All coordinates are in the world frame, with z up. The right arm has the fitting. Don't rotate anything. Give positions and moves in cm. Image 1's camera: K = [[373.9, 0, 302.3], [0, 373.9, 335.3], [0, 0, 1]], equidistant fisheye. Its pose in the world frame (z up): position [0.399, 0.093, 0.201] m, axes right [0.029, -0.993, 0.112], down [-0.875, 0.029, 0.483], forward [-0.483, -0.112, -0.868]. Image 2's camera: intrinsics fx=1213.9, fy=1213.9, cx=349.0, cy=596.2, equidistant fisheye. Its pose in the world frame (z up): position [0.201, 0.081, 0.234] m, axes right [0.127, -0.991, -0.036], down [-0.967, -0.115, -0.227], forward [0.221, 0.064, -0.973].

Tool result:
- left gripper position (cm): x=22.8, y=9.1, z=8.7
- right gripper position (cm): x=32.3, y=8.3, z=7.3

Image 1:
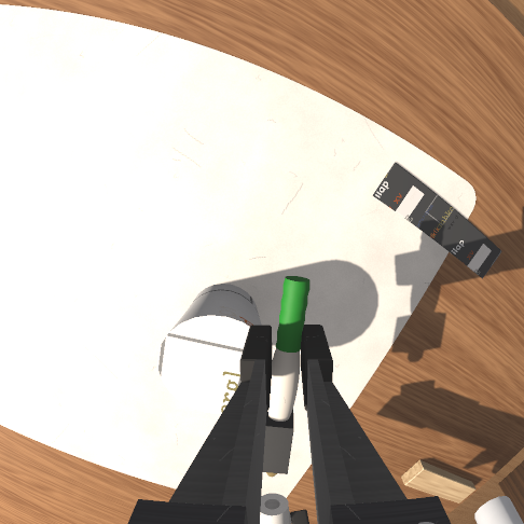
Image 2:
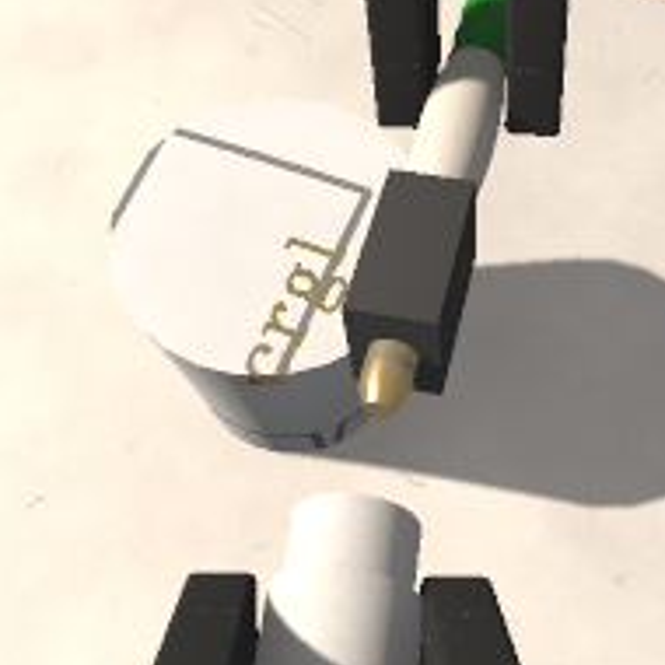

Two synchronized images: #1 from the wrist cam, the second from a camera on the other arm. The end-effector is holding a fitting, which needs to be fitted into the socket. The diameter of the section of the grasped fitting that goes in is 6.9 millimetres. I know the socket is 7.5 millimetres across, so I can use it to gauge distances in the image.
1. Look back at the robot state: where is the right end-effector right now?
x=32.3, y=8.3, z=7.3
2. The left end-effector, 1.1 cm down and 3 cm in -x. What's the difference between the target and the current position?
x=-3.0, y=0.0, z=-1.1
